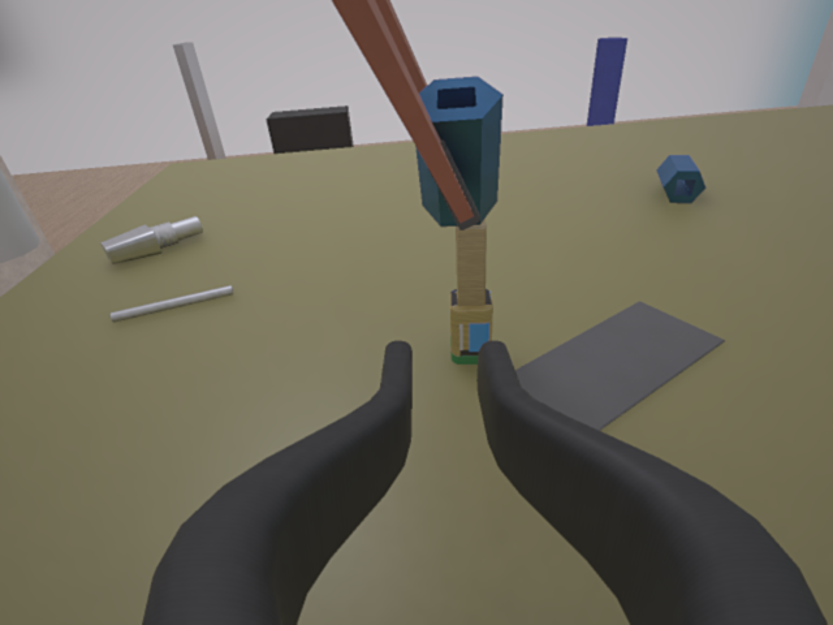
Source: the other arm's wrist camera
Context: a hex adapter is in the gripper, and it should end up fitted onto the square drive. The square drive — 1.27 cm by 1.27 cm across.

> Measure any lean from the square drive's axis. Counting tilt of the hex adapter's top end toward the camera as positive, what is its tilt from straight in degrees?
20°
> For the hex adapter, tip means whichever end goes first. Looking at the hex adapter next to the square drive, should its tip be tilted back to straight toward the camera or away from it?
Its tip should be tilted back toward the camera.
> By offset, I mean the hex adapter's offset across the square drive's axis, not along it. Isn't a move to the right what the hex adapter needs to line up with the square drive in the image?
Yes
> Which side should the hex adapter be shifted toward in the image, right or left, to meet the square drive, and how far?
Right, 4.6 mm
